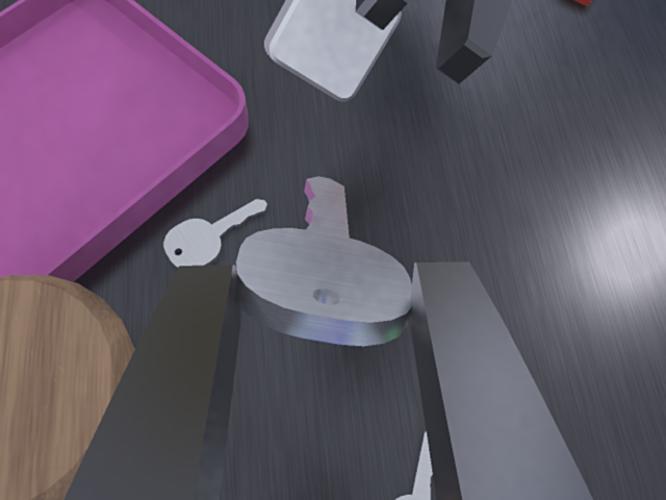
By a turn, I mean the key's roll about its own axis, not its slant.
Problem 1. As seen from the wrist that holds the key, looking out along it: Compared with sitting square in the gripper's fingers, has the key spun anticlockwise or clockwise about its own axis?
Clockwise
